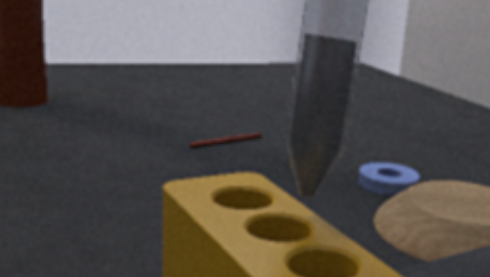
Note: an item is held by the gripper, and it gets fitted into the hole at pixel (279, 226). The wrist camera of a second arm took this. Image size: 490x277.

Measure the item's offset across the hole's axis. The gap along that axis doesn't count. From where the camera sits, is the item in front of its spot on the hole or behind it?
behind
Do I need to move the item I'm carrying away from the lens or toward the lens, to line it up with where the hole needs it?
I need to move it toward the lens.
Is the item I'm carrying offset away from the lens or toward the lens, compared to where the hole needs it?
It's offset away from the lens.
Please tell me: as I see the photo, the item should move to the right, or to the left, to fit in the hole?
To the left
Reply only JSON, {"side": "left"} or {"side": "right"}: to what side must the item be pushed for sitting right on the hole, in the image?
{"side": "left"}
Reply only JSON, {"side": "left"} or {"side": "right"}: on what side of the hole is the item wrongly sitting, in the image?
{"side": "right"}
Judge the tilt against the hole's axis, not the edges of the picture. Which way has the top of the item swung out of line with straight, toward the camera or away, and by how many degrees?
Away from the camera, 6°
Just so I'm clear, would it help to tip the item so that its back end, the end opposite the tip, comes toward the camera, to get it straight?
Yes
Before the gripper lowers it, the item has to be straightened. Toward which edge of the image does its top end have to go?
Left
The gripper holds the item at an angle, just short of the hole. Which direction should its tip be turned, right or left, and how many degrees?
Right, 4 degrees
